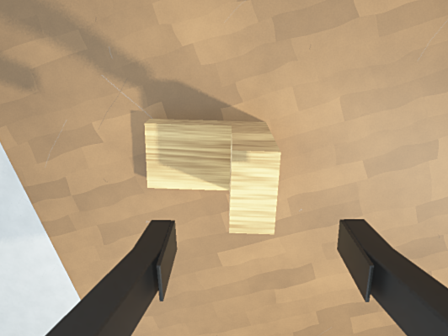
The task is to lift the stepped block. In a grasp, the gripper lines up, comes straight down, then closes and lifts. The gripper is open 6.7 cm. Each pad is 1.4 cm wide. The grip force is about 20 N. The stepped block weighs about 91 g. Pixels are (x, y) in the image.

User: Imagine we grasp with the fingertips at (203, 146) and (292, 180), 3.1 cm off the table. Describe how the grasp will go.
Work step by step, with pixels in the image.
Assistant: Way in: clear.
The fingers overlap it by 4.2 cm from their tips.
Width at the pads: 3.3 cm
Once gripped, the pads press on it about 5° from head-on.
Weight: about 91 g
Center of mass: (227, 164), 1.5 cm horizontally from the middle of where it's gripped
The pads can hold that.
Answer: It's held firmly, and lifts cleanly.
